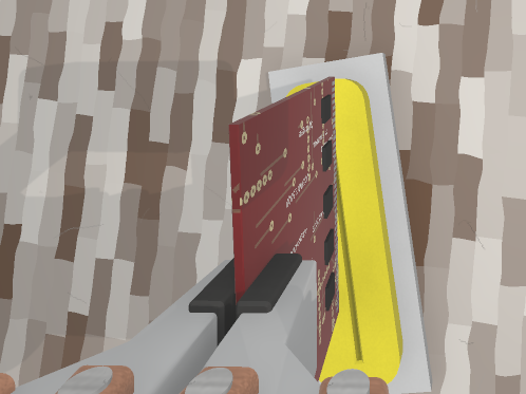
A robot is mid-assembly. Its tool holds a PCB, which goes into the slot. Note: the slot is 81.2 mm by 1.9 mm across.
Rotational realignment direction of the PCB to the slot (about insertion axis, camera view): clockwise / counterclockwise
counterclockwise
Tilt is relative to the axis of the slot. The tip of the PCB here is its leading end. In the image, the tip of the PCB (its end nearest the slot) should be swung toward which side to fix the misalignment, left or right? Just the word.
right
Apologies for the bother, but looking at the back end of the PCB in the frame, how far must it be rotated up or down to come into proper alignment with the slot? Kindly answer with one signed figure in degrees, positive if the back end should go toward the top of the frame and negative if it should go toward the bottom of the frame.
+9°
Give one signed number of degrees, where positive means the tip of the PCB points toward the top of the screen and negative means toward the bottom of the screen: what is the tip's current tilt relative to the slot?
9
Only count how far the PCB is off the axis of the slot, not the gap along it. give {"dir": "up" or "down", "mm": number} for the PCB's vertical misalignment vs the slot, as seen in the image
{"dir": "up", "mm": 17.2}
